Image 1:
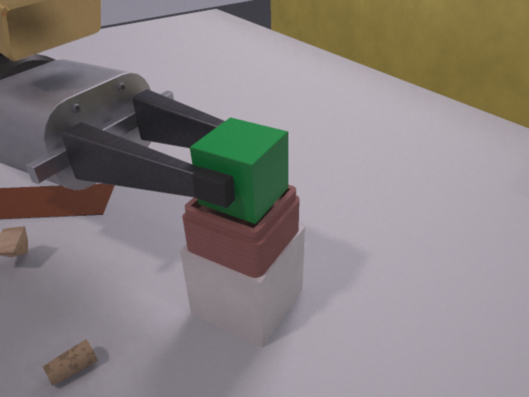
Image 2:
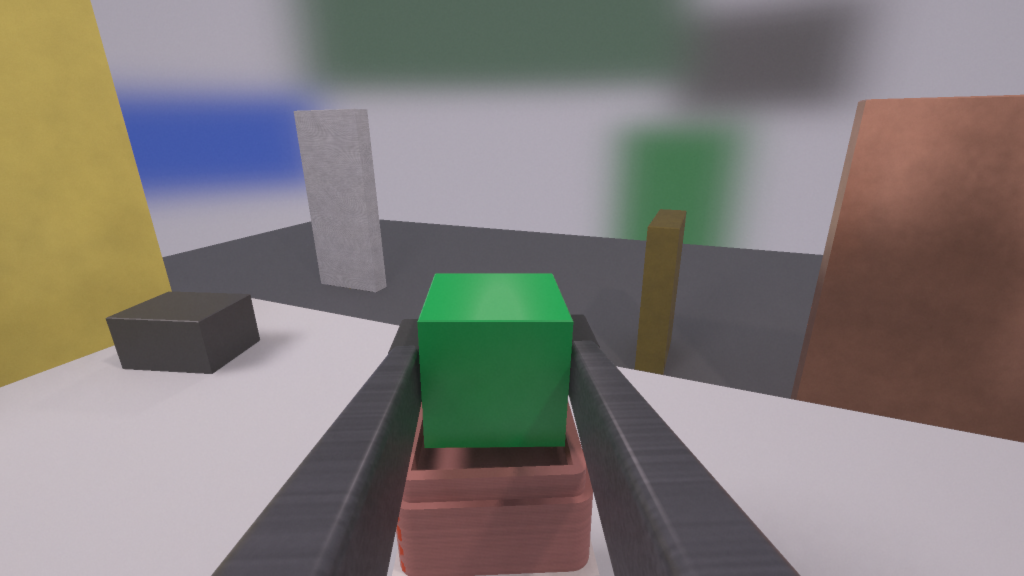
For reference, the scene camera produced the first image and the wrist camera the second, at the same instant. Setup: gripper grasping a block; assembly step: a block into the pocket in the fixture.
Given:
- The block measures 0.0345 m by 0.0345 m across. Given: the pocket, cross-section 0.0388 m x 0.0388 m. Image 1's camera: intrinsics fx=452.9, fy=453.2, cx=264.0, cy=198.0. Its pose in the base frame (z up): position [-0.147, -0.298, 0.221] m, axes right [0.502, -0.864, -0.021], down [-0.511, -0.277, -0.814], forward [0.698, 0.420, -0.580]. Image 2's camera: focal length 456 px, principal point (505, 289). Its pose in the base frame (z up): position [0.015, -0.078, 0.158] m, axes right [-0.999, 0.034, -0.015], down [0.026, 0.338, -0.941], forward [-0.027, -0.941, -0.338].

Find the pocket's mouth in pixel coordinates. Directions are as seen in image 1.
(241, 197)
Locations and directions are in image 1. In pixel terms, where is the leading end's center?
(244, 195)
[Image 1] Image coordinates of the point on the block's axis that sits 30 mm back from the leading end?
(240, 146)
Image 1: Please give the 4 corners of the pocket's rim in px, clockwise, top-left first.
(190, 205), (231, 170), (290, 188), (253, 228)
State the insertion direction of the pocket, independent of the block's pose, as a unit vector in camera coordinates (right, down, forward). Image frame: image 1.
[0.02, 0.81, 0.58]
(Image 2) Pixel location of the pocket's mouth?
(491, 418)
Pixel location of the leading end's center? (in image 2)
(494, 407)
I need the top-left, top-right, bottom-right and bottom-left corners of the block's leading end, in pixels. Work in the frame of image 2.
(438, 376), (547, 375), (564, 447), (424, 449)
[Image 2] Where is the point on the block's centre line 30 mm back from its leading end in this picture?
(494, 309)
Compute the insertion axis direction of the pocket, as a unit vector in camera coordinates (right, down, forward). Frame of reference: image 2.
[0.02, 0.94, 0.34]
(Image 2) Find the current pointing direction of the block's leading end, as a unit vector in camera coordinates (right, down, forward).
[-0.01, 0.94, 0.34]
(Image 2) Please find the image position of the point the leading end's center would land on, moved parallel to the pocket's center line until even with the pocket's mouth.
(494, 413)
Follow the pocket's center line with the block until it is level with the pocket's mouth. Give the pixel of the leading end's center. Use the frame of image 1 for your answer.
(244, 199)
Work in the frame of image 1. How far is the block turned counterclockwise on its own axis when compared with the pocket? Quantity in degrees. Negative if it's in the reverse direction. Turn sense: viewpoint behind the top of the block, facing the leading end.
0.0
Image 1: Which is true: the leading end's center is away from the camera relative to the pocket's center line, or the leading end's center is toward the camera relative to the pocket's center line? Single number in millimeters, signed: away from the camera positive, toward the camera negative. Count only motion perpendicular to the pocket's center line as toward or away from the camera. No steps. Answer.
-1.9
